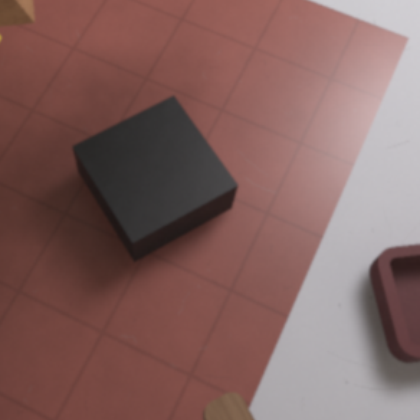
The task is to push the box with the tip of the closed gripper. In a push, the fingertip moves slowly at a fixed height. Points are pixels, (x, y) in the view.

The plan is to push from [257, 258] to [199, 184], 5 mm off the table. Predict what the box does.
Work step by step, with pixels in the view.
In the view, it goes mostly up.
The center of mass is at [154, 178]. Projected to the push's height, it's at [154, 186].
The push's line passes right of the center of mass.
Pushing up, right of the center of mass, turns it counterclockwise.
Answer: It slides, and turns counterclockwise by about 25° (seen from above).
